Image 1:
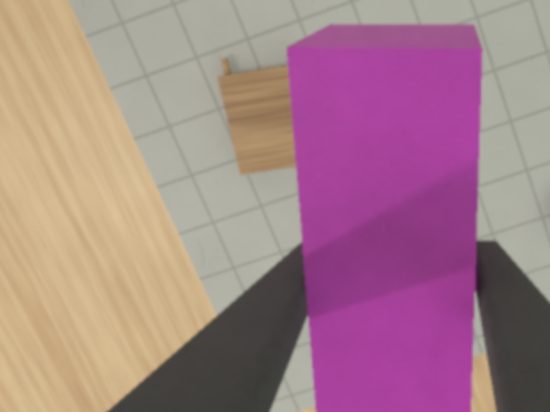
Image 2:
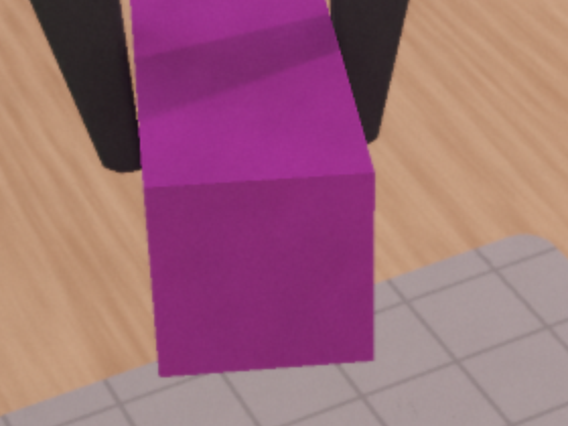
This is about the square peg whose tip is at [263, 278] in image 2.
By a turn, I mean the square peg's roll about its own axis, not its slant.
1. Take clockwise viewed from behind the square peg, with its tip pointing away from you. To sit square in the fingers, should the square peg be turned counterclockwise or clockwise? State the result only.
Clockwise
